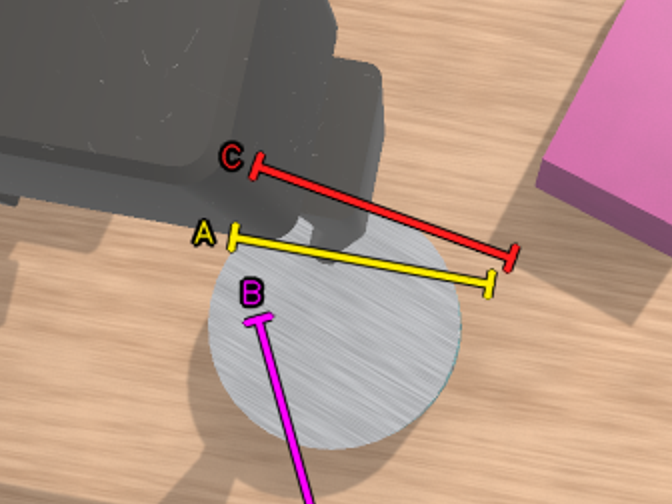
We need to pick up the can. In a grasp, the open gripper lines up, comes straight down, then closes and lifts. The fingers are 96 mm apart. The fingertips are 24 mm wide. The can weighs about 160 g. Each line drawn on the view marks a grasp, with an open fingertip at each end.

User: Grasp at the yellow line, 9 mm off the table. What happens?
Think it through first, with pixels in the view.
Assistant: Open fingertips: (233, 237) and (489, 284)
Way in: clear.
The fingers overlap it by 26 mm from their tips.
Width at the pads: 79 mm
Once gripped, the pads press on it about 15° from head-on.
Weight: about 160 g
Center of mass: (341, 325), 25 mm horizontally from the middle of where it's gripped
The pads can hold that.
Answer: It's held firmly, and lifts cleanly.
